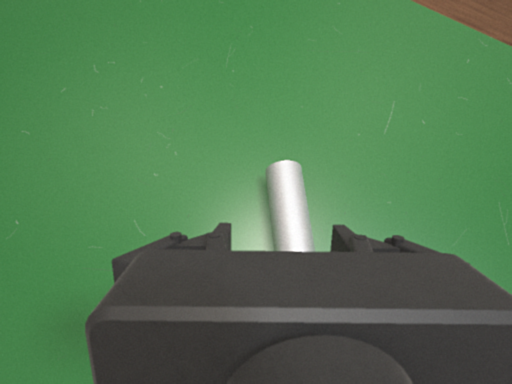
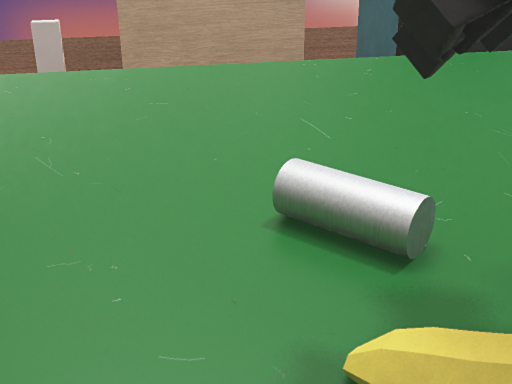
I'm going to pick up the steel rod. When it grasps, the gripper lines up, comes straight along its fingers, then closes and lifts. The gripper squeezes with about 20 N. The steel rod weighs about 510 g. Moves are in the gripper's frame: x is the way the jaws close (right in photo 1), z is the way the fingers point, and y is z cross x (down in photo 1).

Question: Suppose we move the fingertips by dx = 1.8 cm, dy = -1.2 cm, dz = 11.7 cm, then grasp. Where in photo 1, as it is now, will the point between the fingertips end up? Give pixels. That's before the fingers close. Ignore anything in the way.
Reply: (290, 170)

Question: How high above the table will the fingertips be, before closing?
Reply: 3.1 cm

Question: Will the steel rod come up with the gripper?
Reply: No
